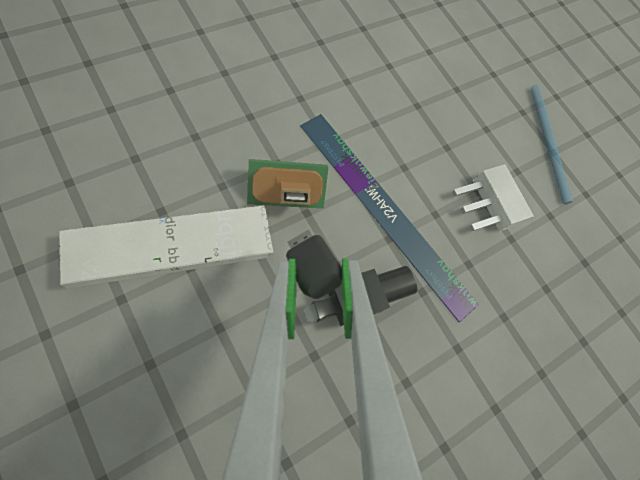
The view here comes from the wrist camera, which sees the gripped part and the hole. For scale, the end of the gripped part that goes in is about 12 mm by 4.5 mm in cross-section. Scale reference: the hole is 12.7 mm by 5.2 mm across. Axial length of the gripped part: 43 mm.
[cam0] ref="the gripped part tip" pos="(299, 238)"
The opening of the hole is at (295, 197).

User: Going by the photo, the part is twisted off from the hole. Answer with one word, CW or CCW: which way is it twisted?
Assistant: CCW
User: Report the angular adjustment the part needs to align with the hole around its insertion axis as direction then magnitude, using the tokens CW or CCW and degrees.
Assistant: CW 32.6
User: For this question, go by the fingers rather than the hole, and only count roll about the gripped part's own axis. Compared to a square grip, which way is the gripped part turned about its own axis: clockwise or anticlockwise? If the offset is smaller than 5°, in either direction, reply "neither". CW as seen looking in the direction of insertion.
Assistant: Anticlockwise
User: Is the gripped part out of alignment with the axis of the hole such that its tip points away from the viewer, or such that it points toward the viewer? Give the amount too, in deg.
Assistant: Toward, 1.8°
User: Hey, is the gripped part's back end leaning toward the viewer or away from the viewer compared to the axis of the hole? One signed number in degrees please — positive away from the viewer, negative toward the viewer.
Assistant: 1.8
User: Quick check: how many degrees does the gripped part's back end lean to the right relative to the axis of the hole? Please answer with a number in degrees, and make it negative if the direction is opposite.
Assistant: 7.7
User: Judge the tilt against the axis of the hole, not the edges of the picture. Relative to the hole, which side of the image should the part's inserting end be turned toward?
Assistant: Right
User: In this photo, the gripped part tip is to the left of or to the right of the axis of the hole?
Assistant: Left
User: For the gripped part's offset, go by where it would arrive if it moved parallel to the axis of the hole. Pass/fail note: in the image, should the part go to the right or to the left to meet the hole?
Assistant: To the right
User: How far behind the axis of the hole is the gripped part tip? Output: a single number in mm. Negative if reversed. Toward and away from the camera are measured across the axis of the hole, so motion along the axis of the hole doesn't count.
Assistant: 9.3
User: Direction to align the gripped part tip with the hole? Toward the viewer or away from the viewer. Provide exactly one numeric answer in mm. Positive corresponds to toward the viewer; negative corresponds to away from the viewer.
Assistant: 9.3
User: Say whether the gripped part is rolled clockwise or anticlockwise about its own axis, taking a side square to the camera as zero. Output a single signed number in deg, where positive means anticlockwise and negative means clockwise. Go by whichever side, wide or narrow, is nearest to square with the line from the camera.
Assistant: 2.3
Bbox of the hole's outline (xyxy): [283, 191, 308, 202]
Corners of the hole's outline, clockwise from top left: (284, 191), (308, 193), (307, 202), (283, 201)
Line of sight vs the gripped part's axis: 28.1°
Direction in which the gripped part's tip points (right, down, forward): [-0.27, -0.42, 0.87]
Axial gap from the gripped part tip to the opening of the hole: 31.7 mm
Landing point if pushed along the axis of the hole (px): (294, 214)
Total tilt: 7.9°
